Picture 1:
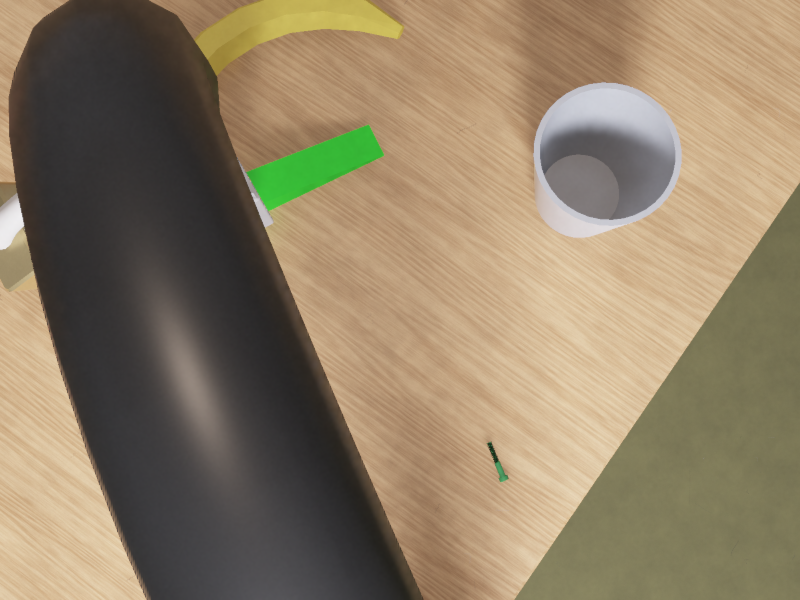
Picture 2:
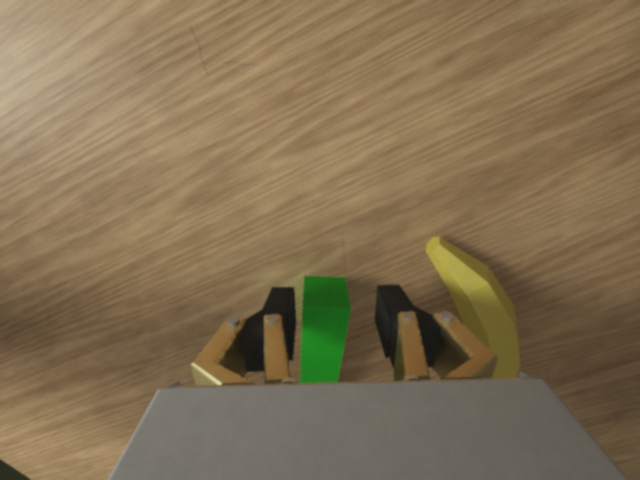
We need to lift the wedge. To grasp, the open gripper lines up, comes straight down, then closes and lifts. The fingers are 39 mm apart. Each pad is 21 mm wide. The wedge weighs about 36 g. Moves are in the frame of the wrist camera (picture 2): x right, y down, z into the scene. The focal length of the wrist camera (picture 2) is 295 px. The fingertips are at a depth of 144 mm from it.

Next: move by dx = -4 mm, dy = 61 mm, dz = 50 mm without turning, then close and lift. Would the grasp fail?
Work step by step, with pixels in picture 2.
Open fingertips: (295, 380) and (354, 379)
Their height above the table: 5 mm
Way in: clear.
The fingers overlap it by 8 mm from their tips.
Width at the pads: 22 mm
Once gripped, the pads press on it head-on.
Weight: about 36 g
Center of mass: (321, 342), 36 mm horizontally from the middle of where it's gripped
The pads can hold that.
Answer: No.

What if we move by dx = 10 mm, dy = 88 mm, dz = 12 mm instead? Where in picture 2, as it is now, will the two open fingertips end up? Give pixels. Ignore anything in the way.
(317, 466) and (391, 464)

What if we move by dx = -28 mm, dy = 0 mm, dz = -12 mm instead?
(230, 310) and (318, 308)

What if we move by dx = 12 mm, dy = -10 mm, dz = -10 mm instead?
(320, 287) and (406, 285)
